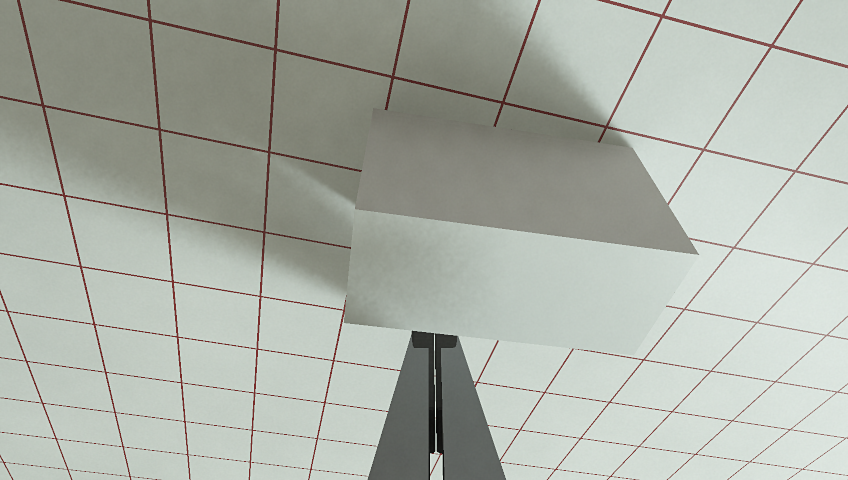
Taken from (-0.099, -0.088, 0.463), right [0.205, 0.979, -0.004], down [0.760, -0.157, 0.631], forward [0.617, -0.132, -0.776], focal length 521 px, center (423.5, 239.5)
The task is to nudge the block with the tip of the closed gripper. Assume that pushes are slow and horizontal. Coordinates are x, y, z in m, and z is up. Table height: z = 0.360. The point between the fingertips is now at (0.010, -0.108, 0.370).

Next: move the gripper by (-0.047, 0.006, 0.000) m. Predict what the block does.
It slides, and turns clockwise by about 40° (seen from above).

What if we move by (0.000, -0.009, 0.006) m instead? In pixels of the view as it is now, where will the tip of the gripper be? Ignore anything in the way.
(400, 361)
